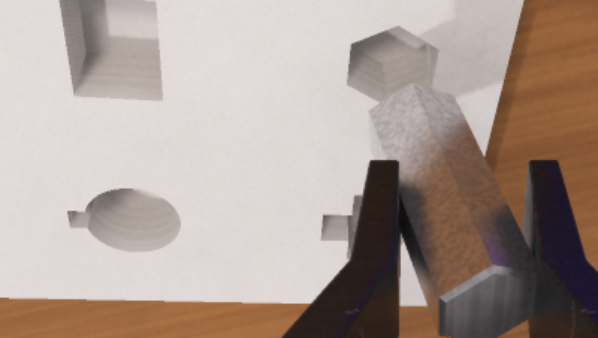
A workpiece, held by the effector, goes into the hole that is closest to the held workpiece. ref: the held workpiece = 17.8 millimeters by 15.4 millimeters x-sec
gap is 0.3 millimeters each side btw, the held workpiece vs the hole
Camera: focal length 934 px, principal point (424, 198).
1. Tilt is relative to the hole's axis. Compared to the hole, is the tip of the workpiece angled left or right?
Left.
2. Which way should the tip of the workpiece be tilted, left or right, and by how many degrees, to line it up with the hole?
Right, 11 degrees
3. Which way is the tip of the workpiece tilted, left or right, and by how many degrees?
Left, 11 degrees
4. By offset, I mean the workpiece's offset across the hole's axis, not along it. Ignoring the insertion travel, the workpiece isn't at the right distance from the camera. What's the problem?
It's too far from the camera.
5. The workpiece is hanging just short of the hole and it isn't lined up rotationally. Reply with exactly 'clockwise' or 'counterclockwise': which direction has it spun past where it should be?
counterclockwise
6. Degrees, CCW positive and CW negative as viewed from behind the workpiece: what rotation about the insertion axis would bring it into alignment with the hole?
-8°
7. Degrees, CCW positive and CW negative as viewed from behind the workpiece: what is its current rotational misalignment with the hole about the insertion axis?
8°
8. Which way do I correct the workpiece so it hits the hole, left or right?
left
